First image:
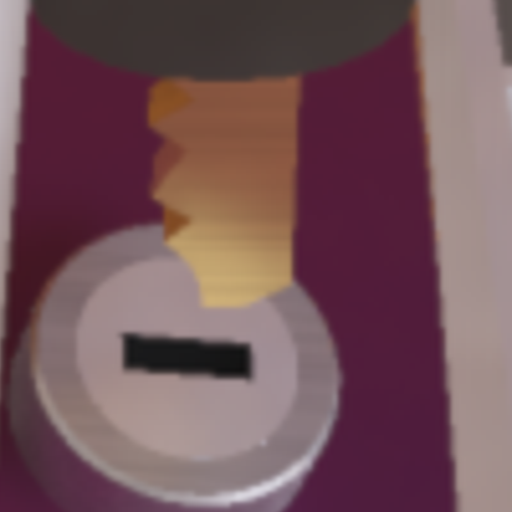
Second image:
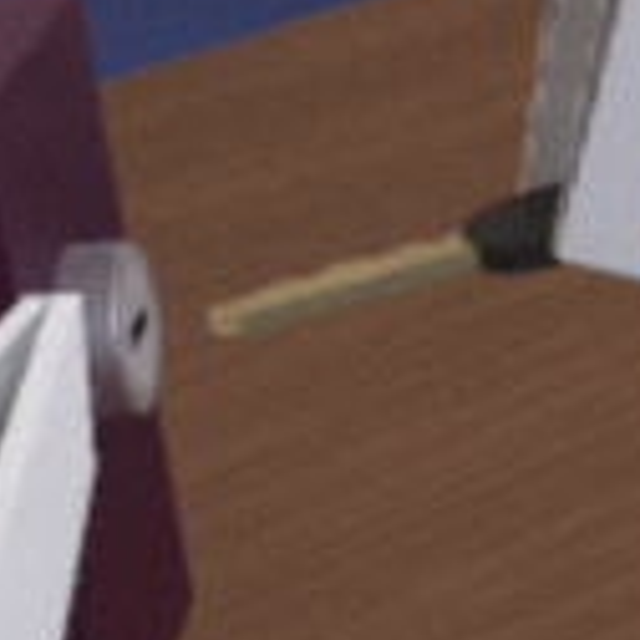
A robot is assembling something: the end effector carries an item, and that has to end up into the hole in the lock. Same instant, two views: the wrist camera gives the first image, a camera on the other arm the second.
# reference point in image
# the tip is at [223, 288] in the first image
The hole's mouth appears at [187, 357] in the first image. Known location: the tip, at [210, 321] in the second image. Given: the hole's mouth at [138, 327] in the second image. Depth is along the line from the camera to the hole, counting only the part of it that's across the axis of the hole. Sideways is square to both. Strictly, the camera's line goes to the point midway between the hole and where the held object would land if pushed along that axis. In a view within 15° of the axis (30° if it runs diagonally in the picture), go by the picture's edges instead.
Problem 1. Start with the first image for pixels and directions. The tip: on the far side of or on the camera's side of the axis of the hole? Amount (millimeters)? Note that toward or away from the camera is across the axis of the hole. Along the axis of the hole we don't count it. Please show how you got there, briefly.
The first image: tip at [223, 288], hole at [187, 357]
The second image: tip at [210, 321], hole at [138, 327]
Let g be the gap along the axis, d the offset away from the first image's camera, and s the offset to the right in the first image
s ≈ 0.1 mm
In the first image it looks 4.5 mm out along the axis: 0.54 g + 0.84 d = 4.5
In the second image it looks 7.9 mm out along the axis: 0.97 g - 0.02 d - 0.25 s = 7.9
Solving: g = 8.2 mm, d = 0.1 mm
Answer: 0.1 mm to the far side
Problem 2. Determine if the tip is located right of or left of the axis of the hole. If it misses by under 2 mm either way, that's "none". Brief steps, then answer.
Tip at [223, 288], hole at [187, 357]
Gap along the axis ≈ 8.2 mm
Pushed straight in, it lands at [189, 357]
Its miss has a component of 1.8 px right
Scale that way ≈ 16.66 px/mm
Offset = 1.8 / 16.66 = 0.1 mm
Answer: none
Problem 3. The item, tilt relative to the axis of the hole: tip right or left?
right
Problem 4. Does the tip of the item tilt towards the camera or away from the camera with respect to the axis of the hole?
away
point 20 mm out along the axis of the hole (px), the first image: [273, 180]
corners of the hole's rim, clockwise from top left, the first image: [121, 332], [251, 343], [253, 381], [122, 371]
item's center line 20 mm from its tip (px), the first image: [223, 133]
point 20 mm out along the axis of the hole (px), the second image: [317, 312]
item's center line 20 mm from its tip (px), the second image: [387, 271]
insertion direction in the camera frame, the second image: [-0.99, 0.08, 0.14]
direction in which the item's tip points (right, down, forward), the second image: [-0.96, 0.28, -0.05]
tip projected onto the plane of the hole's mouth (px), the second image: [138, 327]
